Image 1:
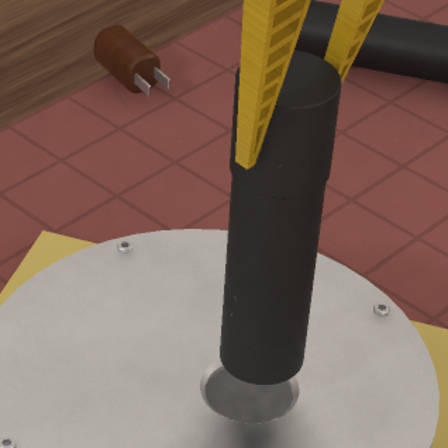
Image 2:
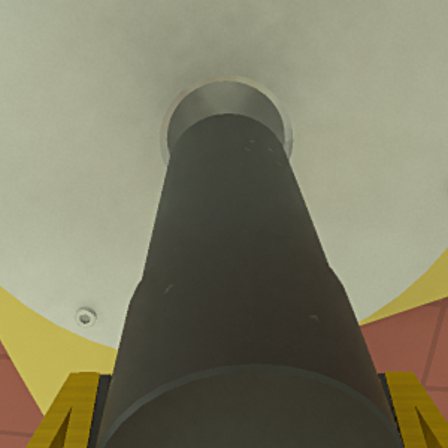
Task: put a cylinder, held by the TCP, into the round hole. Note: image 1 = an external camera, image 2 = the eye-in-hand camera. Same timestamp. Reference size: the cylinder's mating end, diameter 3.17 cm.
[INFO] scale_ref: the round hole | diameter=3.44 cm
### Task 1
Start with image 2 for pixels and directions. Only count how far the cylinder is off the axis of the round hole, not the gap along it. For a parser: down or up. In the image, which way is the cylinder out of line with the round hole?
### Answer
down
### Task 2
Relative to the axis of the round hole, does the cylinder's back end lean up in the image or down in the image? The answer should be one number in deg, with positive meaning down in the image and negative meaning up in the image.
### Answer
0
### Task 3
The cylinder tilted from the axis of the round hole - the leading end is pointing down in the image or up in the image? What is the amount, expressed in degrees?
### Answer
0°
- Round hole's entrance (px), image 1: [249, 387]
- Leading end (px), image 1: [261, 355]
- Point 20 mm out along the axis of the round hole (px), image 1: [252, 350]
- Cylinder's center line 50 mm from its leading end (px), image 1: [271, 253]
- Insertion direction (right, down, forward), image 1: [-0.02, 0.72, 0.69]
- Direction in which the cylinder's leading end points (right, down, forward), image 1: [-0.02, 0.72, 0.69]
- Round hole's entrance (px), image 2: [226, 140]
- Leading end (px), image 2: [228, 172]
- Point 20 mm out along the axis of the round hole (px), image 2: [227, 157]
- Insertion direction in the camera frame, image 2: [0.00, -0.45, 0.89]
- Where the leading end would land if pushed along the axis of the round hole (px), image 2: [226, 154]
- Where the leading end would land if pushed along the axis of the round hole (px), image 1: [258, 392]
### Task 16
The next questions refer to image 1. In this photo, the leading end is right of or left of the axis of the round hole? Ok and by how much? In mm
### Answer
Right, 3.4 mm
